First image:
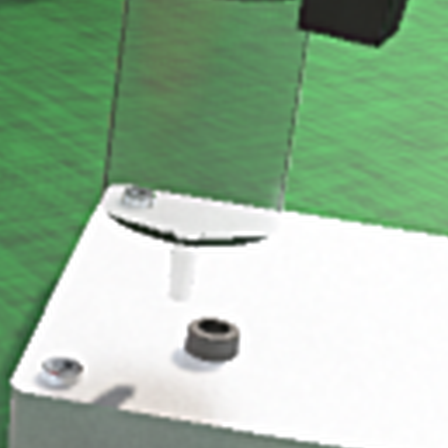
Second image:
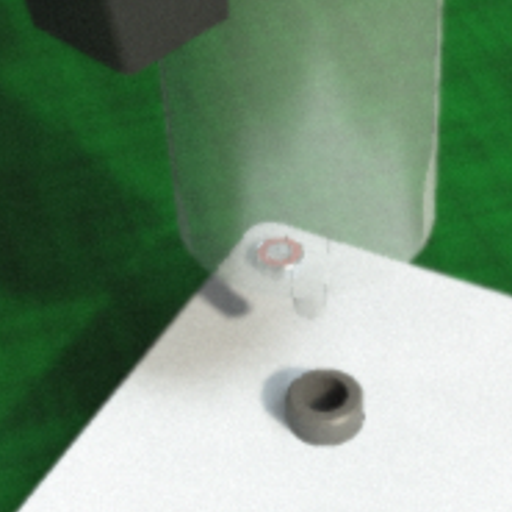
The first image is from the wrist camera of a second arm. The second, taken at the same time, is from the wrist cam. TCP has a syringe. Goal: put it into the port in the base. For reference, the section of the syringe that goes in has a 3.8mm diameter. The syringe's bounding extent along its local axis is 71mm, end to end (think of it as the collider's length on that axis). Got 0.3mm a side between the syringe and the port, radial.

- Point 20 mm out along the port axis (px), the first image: [235, 184]
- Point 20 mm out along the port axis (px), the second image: [319, 228]
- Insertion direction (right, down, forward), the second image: [0.00, 0.72, 0.70]
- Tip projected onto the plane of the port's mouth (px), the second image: [312, 347]
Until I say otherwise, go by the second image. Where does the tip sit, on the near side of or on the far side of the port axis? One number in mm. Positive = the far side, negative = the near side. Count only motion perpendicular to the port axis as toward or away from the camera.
+6.0
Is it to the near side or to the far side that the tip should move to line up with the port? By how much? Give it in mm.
6.0 mm to the near side
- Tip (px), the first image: [179, 296]
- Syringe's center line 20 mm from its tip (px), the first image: [199, 148]
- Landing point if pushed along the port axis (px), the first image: [174, 333]
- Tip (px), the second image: [310, 307]
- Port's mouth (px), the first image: [214, 327]
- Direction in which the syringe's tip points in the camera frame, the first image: [-0.17, 0.94, 0.30]
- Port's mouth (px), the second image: [324, 394]
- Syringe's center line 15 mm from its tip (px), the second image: [304, 180]
